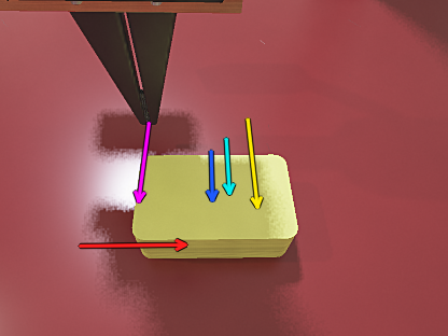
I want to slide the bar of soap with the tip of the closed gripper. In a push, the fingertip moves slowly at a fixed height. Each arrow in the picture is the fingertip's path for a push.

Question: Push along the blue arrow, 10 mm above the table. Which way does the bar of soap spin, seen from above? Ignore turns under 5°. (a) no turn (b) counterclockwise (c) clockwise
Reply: a
